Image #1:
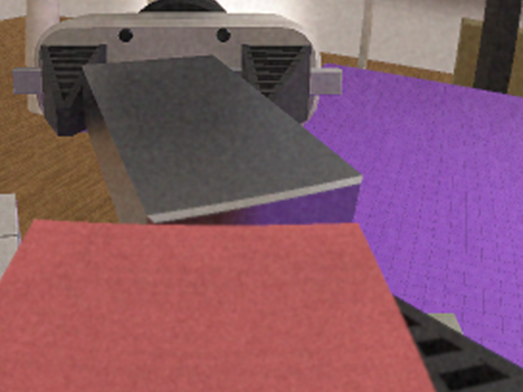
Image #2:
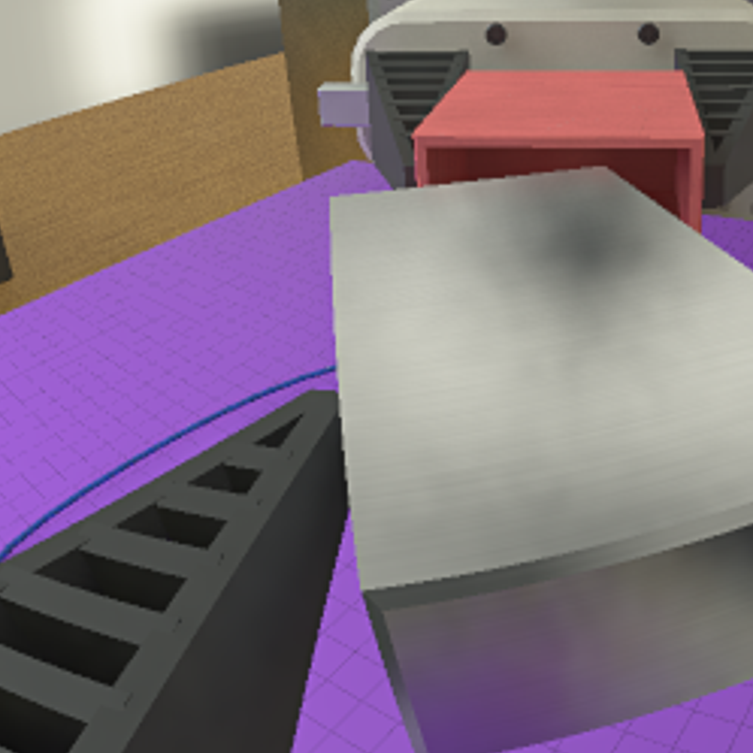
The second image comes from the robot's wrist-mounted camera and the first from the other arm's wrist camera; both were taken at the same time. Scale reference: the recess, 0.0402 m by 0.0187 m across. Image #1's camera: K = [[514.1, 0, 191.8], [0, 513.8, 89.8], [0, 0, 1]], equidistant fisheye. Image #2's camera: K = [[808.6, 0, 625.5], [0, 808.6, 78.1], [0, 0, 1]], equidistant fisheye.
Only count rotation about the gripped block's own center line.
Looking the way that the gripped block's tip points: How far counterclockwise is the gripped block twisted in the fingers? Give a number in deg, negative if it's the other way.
2.1
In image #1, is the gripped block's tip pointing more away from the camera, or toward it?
Toward
